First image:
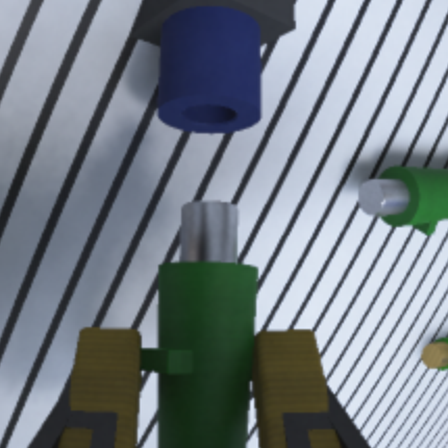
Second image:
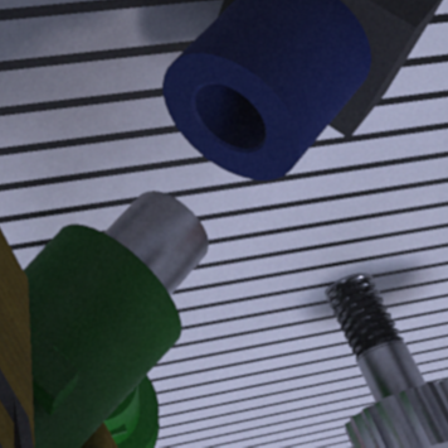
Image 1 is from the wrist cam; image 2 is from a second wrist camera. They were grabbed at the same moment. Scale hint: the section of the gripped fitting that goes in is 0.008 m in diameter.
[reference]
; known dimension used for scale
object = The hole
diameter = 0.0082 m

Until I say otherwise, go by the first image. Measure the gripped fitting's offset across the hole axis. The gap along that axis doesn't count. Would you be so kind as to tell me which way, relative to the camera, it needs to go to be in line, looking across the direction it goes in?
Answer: Away from the camera

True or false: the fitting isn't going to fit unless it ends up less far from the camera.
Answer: False
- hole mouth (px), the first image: (209, 115)

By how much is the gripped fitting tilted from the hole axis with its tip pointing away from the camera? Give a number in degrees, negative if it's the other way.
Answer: -1

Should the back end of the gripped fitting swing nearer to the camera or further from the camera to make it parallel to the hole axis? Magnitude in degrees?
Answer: nearer, 1°
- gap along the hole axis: 15.1 mm
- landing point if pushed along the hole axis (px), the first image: (212, 106)
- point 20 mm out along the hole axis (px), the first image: (206, 245)
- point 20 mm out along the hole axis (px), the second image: (110, 247)
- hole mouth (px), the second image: (228, 118)
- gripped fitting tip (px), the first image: (209, 206)
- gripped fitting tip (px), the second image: (173, 223)
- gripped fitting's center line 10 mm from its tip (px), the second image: (106, 296)
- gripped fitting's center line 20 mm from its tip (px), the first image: (205, 350)
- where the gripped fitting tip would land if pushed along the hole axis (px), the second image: (260, 125)

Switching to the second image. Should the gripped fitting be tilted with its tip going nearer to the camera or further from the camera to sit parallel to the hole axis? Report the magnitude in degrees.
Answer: further, 1°
